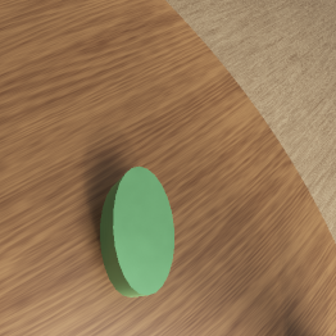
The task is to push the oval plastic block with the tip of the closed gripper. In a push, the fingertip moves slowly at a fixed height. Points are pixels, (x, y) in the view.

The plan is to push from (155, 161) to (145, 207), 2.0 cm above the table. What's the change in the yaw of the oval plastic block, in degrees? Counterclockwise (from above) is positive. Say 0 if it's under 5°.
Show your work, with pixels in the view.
In the view, it goes mostly down.
The center of mass is at (136, 233).
The push's line passes through the center of mass.
Pushing down, through the center of mass, slides it with almost no turn.
Answer: 0
